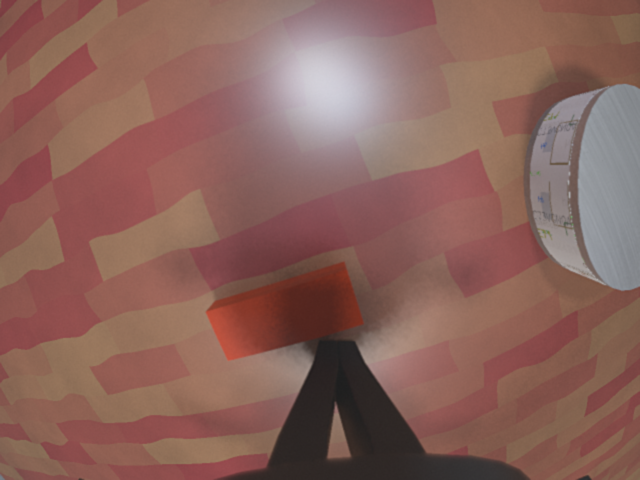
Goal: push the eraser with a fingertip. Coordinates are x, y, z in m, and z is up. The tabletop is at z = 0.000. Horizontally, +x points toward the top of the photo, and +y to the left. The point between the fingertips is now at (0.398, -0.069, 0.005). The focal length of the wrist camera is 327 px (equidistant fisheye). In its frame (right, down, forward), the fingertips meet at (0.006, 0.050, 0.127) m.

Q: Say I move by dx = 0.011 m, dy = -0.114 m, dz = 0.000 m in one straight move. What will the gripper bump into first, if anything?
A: Nothing

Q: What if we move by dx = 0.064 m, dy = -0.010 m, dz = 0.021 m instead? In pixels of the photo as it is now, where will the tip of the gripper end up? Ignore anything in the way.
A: (377, 208)

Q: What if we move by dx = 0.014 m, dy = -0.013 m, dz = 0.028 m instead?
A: (380, 368)

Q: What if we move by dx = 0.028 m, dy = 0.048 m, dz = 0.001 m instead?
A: (214, 297)
